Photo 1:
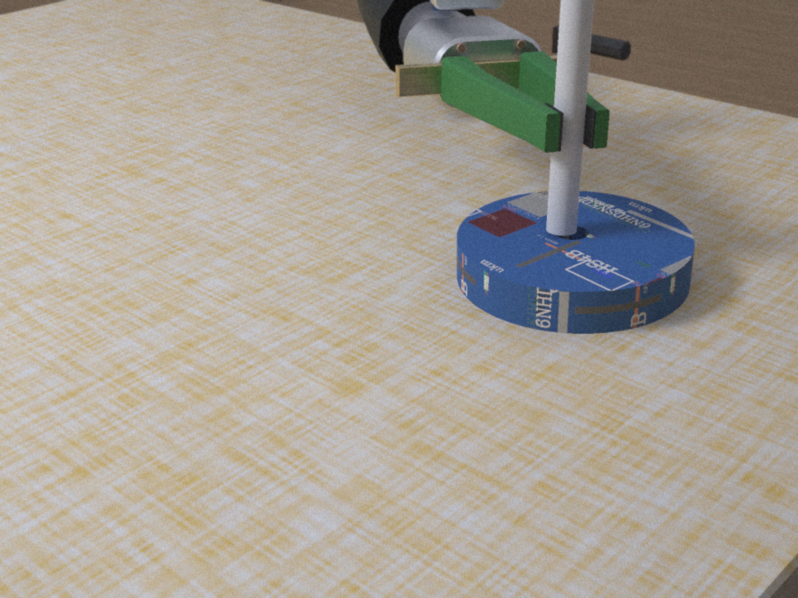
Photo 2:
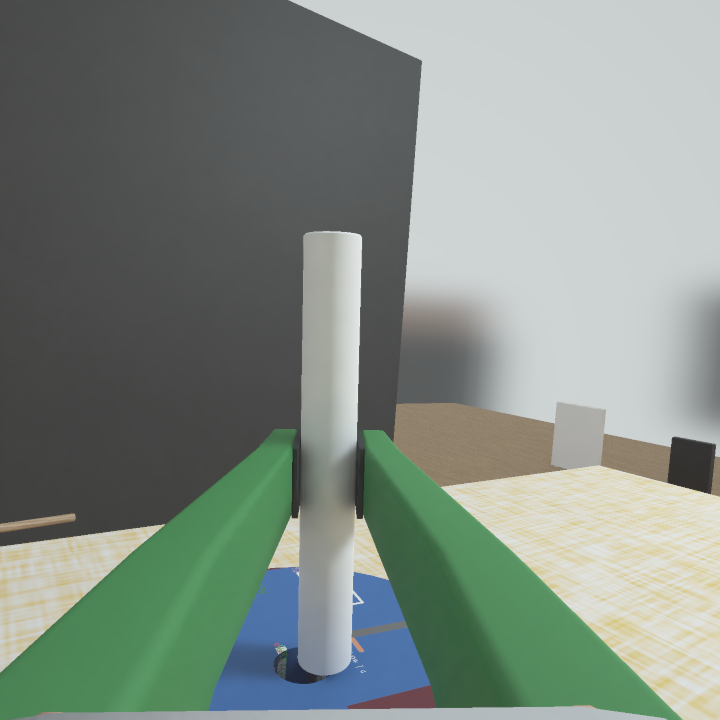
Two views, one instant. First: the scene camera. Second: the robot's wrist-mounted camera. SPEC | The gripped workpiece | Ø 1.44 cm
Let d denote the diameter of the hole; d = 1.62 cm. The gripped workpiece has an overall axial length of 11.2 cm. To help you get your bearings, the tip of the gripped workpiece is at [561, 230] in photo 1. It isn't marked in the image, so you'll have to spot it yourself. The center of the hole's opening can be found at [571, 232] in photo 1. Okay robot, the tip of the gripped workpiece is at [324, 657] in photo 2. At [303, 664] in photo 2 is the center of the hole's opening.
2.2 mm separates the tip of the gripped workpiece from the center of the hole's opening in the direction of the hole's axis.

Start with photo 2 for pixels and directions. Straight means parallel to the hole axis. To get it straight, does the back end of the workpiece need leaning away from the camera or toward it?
Away from the camera
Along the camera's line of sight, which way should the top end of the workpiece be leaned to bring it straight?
Away from the camera
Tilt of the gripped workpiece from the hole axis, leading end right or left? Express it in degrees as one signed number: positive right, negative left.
2.7
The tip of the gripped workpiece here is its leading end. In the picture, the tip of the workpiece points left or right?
right
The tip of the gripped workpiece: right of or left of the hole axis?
Right
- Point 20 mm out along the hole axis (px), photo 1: [573, 194]
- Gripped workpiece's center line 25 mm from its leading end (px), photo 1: [564, 180]
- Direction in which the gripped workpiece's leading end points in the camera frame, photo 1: [0.00, 0.91, 0.42]
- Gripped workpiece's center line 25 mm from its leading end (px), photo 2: [326, 568]
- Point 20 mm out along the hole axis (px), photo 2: [308, 592]
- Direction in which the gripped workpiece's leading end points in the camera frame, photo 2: [-0.03, 0.99, 0.11]
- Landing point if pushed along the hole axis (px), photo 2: [323, 665]
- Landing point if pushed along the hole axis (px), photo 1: [561, 234]
